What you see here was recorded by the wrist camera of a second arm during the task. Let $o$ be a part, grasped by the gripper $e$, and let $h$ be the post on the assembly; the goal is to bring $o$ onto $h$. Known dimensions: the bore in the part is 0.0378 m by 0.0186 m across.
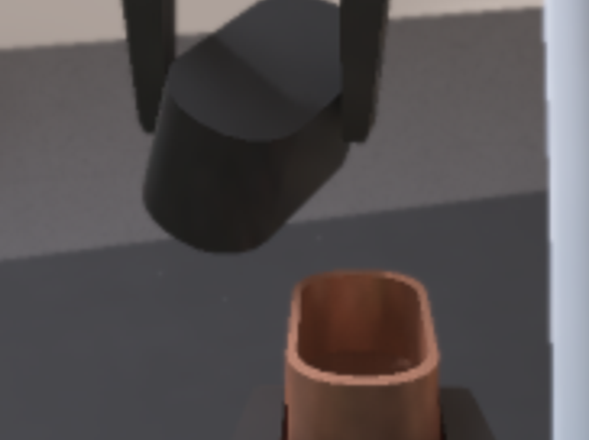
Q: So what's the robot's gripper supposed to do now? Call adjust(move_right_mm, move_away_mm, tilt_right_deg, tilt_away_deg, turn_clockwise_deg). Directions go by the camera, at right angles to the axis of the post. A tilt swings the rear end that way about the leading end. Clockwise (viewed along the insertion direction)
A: adjust(15.3, -37.8, -13, 27, -27)
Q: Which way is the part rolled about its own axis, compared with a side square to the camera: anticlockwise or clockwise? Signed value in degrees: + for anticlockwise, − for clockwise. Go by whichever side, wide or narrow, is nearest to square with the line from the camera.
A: -24
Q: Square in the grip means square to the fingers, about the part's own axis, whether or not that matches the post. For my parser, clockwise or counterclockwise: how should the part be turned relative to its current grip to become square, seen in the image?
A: counterclockwise
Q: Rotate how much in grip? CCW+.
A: +21°
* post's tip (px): x=360, y=320
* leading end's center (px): x=249, y=168
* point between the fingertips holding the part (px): x=256, y=134
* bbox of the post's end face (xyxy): [287, 269, 437, 384]
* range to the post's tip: 16.7 cm
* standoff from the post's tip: 9.2 mm
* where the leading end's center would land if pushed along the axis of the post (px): x=249, y=227
